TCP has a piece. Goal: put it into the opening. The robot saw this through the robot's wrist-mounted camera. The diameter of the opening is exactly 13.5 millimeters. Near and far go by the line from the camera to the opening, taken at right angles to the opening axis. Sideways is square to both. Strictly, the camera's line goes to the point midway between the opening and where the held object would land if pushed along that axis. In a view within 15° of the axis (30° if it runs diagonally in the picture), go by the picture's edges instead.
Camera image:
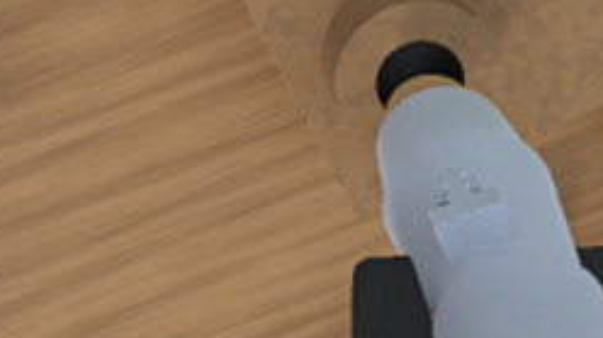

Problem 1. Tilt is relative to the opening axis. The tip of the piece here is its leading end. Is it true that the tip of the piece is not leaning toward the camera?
No
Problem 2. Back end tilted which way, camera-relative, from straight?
Away from the camera.
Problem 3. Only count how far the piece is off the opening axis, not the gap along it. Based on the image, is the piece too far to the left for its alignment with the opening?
Yes
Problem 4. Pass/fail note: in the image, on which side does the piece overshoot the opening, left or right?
Left
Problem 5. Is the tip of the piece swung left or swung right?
It's swung right.
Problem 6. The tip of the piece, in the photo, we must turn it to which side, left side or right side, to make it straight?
left
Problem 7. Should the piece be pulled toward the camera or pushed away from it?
pulled
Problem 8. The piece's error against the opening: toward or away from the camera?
Away
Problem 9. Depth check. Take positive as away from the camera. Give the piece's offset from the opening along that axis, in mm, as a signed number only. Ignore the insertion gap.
+0.9
